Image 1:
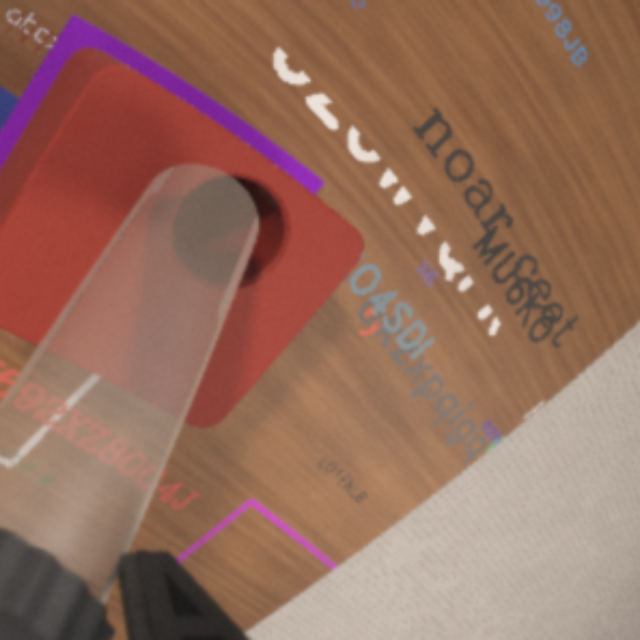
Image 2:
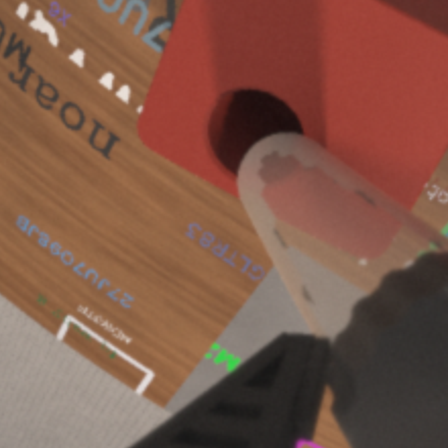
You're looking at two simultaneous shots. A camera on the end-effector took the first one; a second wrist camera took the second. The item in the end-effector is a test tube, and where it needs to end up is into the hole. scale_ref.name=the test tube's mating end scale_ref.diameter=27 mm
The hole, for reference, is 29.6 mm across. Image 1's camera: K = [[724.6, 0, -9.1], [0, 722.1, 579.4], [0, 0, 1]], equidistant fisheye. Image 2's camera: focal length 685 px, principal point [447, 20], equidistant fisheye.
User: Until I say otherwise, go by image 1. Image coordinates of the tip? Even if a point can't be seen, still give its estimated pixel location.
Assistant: [201, 215]
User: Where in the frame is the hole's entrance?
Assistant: [230, 233]
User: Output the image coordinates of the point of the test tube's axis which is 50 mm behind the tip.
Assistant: [136, 336]
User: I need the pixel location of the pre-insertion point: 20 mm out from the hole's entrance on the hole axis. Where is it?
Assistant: [254, 263]
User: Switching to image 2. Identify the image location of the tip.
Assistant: [285, 180]
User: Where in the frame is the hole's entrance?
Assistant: [254, 139]
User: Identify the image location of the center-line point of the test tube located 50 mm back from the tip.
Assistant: [333, 235]
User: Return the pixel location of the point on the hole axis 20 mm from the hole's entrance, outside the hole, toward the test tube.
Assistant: [233, 169]
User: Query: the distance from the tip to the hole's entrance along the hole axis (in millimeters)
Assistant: 10.8 mm
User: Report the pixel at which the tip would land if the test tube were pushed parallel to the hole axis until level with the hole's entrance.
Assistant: [294, 163]
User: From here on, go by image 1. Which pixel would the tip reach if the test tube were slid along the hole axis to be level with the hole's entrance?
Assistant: [190, 201]
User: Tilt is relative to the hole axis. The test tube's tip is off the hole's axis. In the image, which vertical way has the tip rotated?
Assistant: Up
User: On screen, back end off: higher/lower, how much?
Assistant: Lower, 12°
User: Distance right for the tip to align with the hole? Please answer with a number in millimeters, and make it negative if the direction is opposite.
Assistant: 11.4
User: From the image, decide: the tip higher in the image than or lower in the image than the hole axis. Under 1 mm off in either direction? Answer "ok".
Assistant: higher
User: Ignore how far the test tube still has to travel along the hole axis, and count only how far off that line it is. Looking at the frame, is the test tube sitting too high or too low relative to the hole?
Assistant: Too high
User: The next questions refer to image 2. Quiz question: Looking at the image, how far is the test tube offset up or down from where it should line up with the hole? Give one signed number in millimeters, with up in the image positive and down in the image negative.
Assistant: -7.3 mm
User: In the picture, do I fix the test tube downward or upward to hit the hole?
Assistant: Fix it upward in the picture.
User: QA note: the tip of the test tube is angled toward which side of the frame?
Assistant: Left
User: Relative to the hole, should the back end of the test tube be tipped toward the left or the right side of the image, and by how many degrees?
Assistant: Toward the left side, 26 degrees
